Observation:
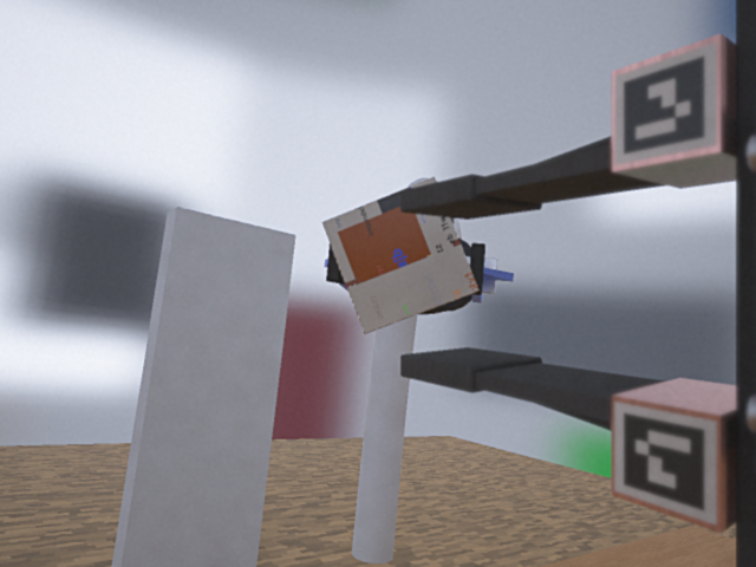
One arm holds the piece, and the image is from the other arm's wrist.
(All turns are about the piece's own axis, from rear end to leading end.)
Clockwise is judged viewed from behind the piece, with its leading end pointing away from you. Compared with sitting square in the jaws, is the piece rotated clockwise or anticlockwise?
clockwise
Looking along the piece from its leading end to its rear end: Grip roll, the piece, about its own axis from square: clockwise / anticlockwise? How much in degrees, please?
anticlockwise, 25.6°
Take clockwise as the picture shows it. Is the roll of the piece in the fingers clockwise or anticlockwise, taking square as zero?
anticlockwise
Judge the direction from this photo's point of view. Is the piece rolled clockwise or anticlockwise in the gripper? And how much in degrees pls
anticlockwise, 25.6°
